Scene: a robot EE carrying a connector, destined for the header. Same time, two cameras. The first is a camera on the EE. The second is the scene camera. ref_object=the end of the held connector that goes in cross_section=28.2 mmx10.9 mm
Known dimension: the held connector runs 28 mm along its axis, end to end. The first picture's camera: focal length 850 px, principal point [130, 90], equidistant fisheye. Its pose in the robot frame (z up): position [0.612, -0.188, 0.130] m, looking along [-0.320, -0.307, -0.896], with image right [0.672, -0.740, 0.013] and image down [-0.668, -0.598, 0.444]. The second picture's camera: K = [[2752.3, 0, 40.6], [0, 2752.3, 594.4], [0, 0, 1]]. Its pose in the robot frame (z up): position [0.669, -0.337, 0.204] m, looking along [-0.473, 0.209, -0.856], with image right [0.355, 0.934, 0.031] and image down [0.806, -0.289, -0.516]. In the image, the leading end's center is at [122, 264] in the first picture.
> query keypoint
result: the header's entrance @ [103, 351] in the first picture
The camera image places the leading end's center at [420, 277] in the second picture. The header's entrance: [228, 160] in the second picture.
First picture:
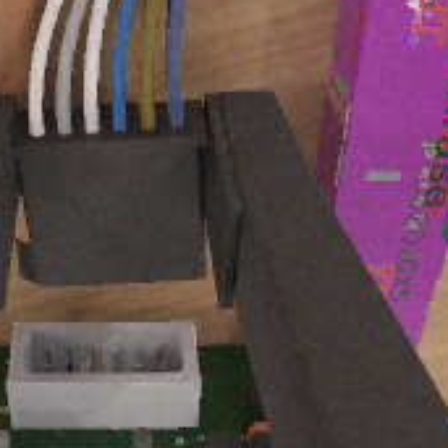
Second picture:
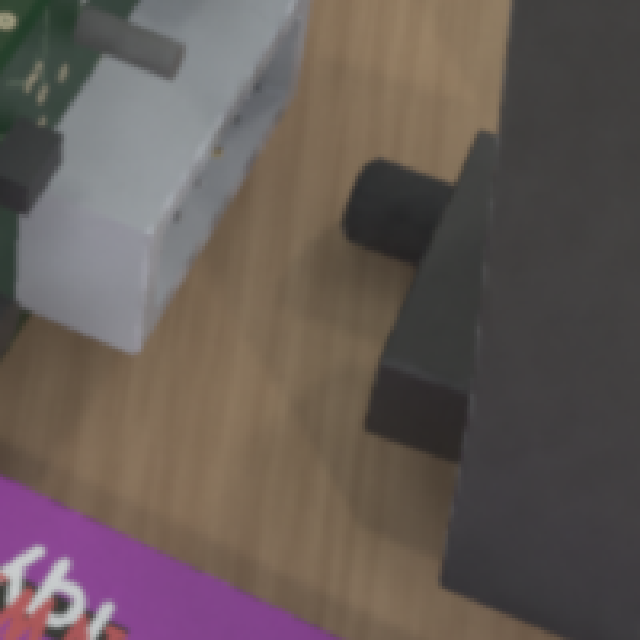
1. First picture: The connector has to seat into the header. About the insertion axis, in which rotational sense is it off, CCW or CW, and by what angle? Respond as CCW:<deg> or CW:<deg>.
CW:2

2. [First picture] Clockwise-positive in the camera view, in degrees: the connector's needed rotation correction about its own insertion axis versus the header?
-2°

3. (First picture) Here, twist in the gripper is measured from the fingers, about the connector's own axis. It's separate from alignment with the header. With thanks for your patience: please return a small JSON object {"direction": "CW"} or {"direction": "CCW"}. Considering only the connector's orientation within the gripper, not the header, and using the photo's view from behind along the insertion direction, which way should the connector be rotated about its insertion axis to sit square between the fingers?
{"direction": "CCW"}

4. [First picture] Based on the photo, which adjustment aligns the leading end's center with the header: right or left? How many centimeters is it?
left, 0.4 cm

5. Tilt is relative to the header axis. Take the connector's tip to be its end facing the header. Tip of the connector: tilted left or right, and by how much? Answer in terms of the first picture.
Right by 5°

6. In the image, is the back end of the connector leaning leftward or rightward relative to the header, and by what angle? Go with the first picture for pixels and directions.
Leftward, 5°

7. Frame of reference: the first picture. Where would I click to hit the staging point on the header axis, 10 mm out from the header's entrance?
[102, 311]

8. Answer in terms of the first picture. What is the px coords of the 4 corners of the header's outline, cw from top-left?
[28, 330], [180, 329], [184, 372], [23, 372]

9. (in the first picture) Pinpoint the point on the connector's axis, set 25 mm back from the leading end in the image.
[108, 137]

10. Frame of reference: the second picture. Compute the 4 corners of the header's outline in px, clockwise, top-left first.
[301, 8], [287, 94], [153, 314], [162, 232]

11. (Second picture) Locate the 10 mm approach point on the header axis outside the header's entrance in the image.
[331, 202]

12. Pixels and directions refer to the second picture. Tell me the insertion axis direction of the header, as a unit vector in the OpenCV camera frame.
[-0.89, -0.40, 0.21]

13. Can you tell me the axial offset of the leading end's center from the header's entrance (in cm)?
2.0 cm

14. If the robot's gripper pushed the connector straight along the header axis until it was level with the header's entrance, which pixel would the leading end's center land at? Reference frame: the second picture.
[210, 191]

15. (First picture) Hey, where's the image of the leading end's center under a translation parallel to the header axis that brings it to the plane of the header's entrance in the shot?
[123, 349]

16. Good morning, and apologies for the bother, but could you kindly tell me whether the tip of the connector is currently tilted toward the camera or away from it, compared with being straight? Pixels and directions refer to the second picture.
Toward

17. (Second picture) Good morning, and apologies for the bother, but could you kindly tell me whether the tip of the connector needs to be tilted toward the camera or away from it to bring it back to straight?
Away
